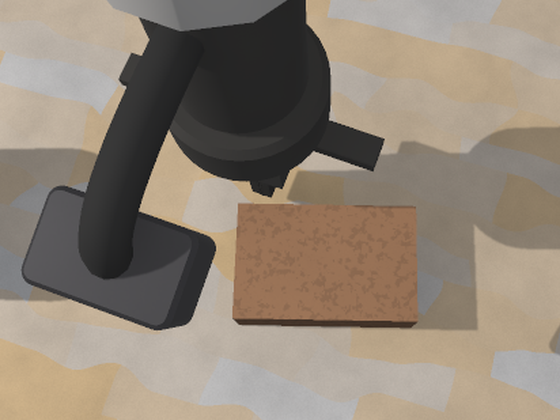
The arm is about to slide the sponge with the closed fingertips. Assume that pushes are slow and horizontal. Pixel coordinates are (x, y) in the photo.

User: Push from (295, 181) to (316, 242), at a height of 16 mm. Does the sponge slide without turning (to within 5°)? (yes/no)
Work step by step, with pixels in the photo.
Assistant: In the photo, it goes mostly down.
The center of mass is at (326, 266).
The push's line passes through the center of mass.
Pushing down, through the center of mass, slides it with almost no turn.
Answer: yes
